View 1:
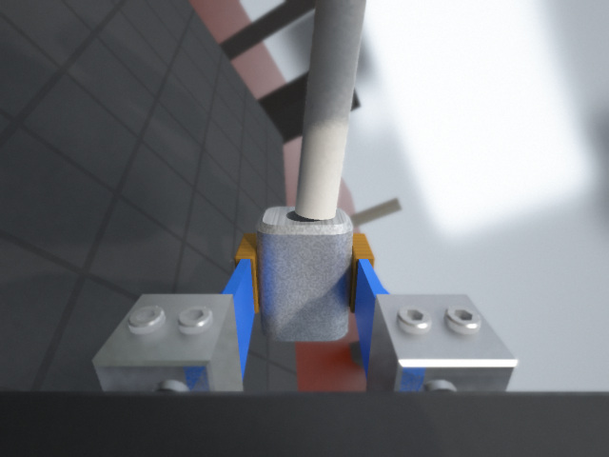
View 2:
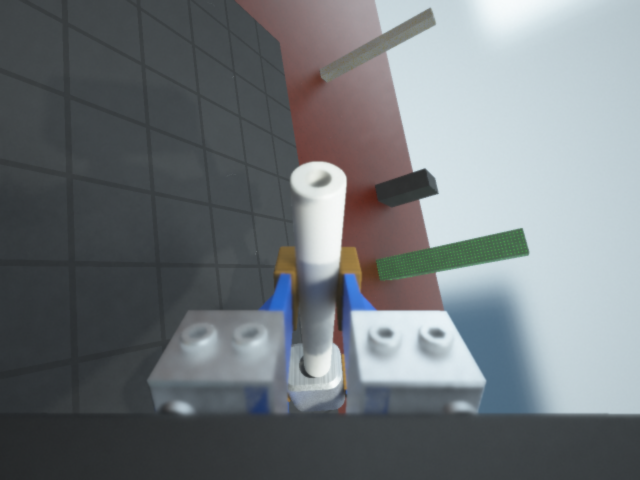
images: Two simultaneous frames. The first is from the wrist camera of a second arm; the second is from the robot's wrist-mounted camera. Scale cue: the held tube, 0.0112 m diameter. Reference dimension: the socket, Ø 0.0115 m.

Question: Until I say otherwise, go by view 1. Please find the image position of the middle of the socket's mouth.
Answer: (306, 215)
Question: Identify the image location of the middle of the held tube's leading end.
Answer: (314, 212)
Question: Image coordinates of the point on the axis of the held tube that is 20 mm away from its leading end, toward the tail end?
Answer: (324, 137)
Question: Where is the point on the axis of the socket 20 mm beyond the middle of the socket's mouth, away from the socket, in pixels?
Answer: (307, 140)
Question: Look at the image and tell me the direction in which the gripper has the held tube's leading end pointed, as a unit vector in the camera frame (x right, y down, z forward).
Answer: [-0.11, 0.93, 0.35]
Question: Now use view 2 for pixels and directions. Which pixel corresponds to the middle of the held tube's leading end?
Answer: (317, 363)
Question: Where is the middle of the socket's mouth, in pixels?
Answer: (312, 364)
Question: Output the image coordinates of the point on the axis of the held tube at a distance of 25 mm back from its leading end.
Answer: (317, 339)
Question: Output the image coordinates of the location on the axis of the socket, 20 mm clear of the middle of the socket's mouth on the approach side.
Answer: (306, 345)
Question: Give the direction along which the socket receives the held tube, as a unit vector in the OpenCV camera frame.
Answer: [0.10, 0.64, 0.76]
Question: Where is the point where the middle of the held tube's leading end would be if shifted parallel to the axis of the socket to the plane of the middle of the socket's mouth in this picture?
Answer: (317, 364)
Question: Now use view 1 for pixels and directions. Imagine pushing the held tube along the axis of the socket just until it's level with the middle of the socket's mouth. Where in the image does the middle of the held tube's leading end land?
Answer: (314, 215)
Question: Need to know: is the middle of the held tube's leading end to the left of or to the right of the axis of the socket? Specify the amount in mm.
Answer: 2.2 mm right
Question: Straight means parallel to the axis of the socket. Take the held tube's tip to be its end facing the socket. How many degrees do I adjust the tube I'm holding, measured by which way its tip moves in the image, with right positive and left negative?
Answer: 6°
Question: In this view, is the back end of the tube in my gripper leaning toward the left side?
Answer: No
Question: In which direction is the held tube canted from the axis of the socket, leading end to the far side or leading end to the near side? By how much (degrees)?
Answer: 1 degree to the far side
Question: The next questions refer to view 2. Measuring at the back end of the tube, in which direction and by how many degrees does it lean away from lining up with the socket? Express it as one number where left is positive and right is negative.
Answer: -6°
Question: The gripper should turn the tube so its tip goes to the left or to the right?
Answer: So the tip goes to the right.
